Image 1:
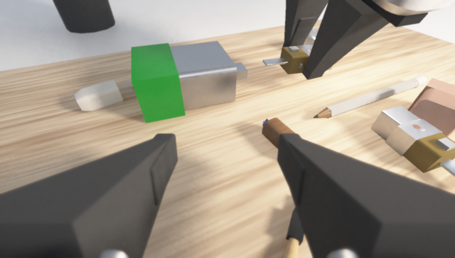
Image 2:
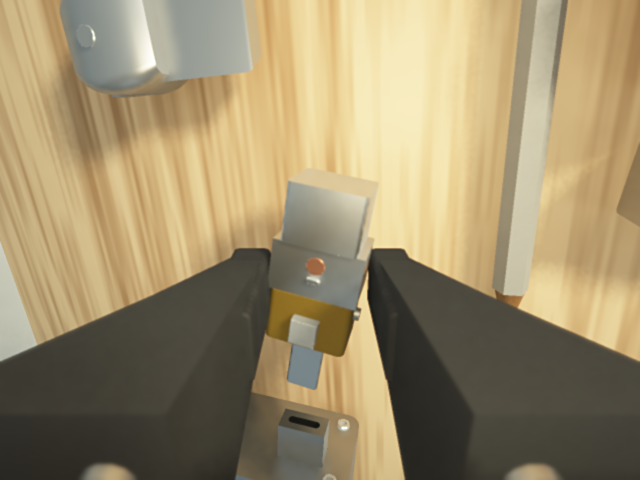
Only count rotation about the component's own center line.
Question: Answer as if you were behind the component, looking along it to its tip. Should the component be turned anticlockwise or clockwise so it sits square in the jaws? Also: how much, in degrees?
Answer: 15.0° anticlockwise

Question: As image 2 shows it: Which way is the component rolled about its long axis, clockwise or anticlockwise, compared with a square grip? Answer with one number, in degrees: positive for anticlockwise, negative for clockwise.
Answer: -15.0
